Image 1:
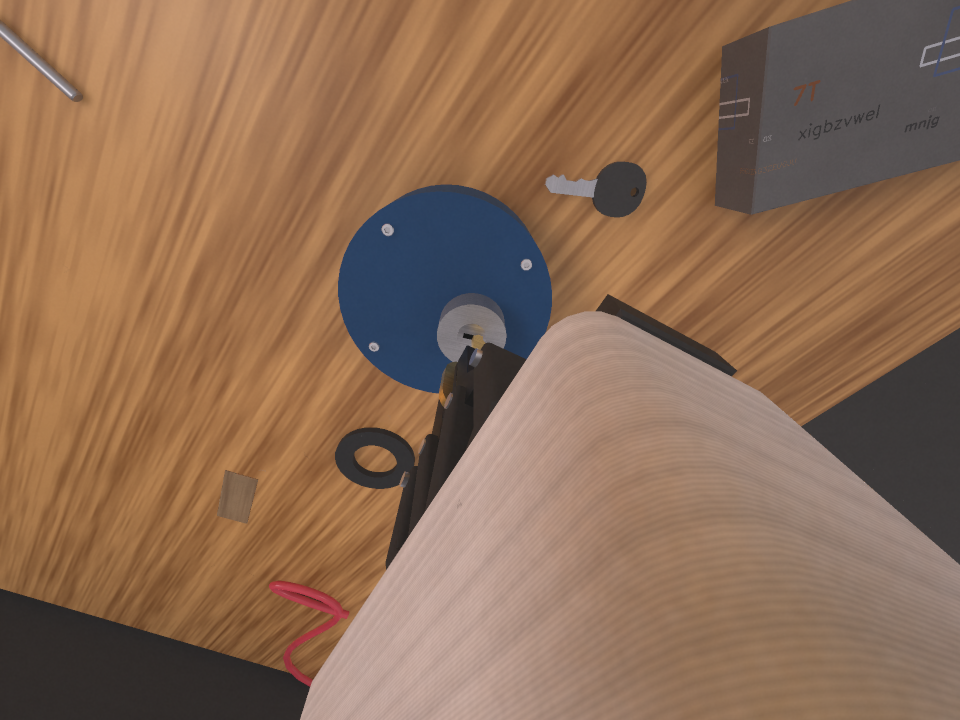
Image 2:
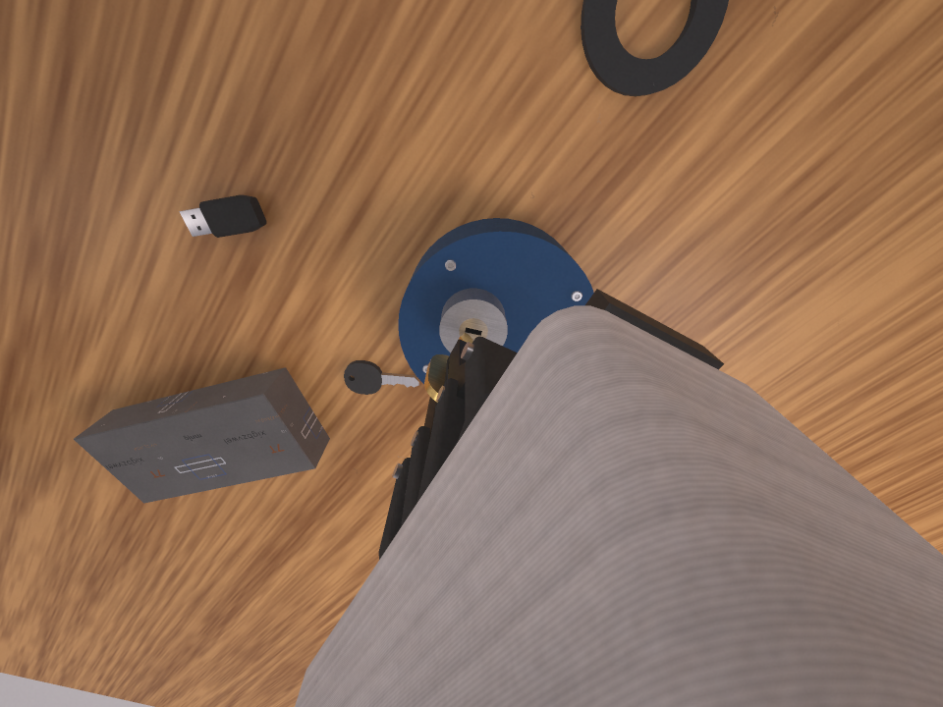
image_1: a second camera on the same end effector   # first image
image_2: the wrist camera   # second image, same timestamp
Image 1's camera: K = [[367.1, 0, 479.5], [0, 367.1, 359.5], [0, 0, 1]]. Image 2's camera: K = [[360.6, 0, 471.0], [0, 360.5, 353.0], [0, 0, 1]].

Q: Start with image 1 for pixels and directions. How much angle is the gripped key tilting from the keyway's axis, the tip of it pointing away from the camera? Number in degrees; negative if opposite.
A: -2

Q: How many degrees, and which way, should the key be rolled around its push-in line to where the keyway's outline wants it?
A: 13° counterclockwise.

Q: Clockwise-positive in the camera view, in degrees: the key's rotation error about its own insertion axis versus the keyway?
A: 13°

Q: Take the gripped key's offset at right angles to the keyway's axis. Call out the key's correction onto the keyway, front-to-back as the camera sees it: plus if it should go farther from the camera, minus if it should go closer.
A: +0.9 mm

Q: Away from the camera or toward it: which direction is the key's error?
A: Toward the camera.

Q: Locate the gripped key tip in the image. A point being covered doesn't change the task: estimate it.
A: (480, 337)

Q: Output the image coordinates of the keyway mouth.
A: (471, 337)

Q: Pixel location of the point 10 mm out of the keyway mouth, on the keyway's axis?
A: (471, 348)

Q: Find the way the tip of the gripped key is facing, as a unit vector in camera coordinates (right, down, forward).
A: [0.01, -0.53, 0.85]

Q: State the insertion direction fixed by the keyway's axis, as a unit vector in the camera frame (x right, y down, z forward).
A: [0.00, -0.50, 0.87]

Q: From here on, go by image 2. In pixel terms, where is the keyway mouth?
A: (473, 331)

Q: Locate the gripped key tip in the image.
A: (465, 335)

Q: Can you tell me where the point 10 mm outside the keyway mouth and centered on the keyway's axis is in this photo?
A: (473, 342)

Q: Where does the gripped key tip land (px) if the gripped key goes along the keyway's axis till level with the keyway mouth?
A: (465, 333)

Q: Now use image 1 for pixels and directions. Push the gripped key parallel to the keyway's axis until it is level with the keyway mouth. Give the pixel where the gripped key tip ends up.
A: (480, 335)

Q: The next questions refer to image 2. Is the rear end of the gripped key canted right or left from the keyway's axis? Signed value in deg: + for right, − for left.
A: 0
